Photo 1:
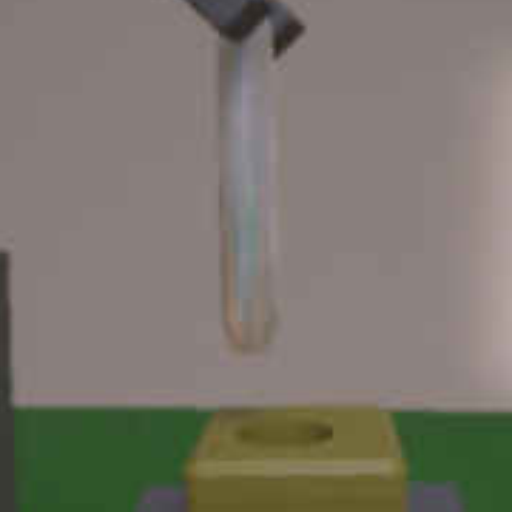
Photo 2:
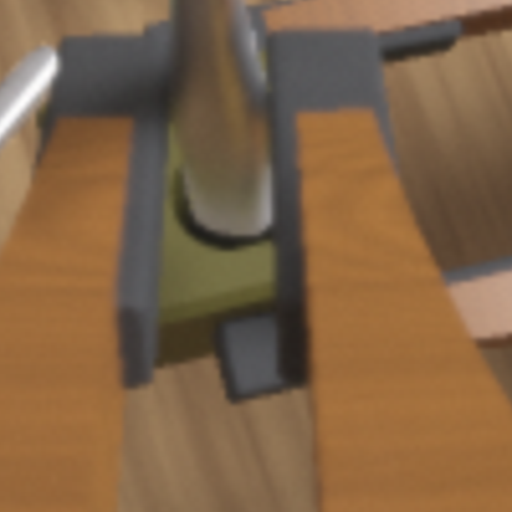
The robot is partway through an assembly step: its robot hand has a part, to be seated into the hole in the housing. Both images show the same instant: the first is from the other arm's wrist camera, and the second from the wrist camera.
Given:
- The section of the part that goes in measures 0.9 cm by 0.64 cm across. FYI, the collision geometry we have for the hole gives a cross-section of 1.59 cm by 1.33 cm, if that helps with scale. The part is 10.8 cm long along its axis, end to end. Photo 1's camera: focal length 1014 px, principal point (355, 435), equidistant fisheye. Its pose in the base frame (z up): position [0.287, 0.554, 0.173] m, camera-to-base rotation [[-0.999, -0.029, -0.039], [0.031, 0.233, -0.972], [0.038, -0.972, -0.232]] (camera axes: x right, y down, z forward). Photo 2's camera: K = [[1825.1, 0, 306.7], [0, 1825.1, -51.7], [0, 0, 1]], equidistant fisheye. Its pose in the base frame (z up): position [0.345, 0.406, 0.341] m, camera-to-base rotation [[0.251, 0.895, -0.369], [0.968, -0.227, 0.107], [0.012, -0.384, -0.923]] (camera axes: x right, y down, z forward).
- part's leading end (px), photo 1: (251, 351)

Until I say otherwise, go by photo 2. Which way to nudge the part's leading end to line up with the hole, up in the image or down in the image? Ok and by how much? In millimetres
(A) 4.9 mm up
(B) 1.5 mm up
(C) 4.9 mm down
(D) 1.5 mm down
A

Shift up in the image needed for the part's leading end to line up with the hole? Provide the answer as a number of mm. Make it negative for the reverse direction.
4.9
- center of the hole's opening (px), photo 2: (239, 190)

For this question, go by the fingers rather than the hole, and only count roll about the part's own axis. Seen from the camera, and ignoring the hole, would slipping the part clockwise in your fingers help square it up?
No

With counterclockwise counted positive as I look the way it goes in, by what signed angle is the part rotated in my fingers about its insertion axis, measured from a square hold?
-14°
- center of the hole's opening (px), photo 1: (285, 433)
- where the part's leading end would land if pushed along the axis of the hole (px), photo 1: (253, 431)

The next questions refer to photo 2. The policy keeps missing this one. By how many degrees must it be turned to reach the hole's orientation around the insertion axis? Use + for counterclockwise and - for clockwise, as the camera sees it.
26°

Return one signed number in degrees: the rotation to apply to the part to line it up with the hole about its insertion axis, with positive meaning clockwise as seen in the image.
-26
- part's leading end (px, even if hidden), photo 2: (233, 211)
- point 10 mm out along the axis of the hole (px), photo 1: (284, 363)
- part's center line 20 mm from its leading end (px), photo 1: (247, 208)
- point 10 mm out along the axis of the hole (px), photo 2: (237, 170)

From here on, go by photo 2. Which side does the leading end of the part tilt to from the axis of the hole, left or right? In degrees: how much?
0 deg

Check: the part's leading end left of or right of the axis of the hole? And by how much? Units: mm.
0.3 mm left

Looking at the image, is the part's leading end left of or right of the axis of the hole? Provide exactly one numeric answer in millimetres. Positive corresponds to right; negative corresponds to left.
-0.3
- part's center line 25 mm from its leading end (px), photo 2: (226, 158)
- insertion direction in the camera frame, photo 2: [-0.02, 0.35, 0.94]

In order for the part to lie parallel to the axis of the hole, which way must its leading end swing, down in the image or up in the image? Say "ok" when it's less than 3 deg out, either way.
ok
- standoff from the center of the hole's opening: 11.6 mm
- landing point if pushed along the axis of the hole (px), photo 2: (236, 232)

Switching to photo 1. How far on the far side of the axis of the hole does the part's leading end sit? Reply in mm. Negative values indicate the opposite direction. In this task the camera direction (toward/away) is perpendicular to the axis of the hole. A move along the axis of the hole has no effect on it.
1.8

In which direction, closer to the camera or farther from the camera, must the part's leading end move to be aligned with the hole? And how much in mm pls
1.8 mm closer
